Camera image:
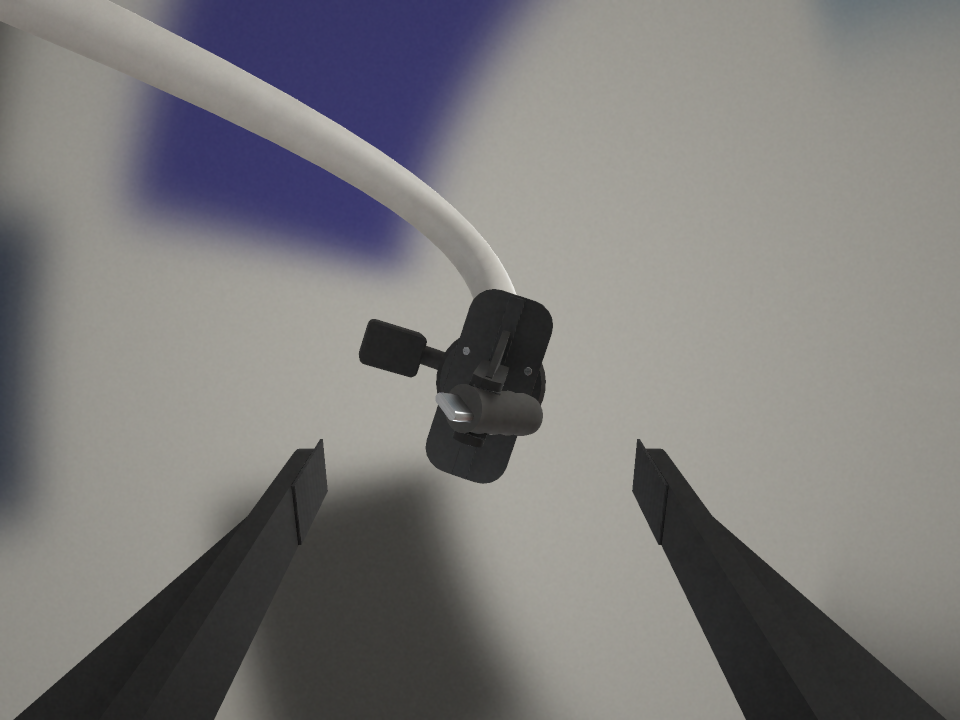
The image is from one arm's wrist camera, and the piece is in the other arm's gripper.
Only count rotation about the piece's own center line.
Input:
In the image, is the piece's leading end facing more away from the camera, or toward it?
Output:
Toward

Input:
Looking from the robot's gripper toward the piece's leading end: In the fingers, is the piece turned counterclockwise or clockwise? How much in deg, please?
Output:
Counterclockwise, 22.7°

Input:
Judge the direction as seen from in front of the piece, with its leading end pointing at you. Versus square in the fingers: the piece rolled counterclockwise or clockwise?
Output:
Clockwise
